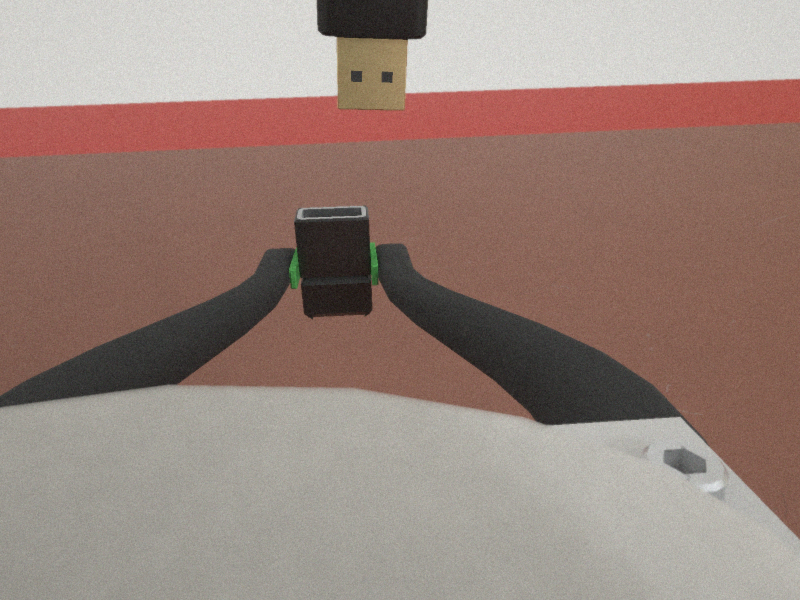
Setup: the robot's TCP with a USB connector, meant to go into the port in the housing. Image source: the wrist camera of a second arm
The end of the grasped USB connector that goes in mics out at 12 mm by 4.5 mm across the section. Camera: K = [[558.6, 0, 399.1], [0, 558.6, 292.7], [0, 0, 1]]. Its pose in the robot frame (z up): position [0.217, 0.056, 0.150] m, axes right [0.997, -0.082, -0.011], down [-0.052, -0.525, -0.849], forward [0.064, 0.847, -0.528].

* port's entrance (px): (331, 212)

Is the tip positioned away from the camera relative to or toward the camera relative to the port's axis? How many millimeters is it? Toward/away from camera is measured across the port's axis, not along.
toward, 5.7 mm

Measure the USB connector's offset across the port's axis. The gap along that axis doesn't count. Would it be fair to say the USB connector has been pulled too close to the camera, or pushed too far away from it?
pulled
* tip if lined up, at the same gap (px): (324, 102)
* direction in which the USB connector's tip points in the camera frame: [-0.04, 0.85, 0.53]
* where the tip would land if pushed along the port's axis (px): (374, 220)

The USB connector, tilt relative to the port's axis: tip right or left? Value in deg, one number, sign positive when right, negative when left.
-3

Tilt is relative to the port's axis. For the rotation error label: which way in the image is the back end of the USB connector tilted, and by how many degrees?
Right, 3°

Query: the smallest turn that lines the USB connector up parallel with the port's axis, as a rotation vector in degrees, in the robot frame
[-3, -3, 0]

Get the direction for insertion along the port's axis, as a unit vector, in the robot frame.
[-0.01, -0.05, -1.00]
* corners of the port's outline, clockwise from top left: (302, 209), (361, 207), (362, 215), (301, 218)
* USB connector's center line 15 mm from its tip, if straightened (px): (367, 15)

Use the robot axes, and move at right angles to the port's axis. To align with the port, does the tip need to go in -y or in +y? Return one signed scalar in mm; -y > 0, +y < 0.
-5.6
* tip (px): (370, 107)

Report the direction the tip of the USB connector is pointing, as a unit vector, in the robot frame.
[-0.05, 0.01, -1.00]
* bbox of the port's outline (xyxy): [301, 207, 362, 218]

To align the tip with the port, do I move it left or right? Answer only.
left

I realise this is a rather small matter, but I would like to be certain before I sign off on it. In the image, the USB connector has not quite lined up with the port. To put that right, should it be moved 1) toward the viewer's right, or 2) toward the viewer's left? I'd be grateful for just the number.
2
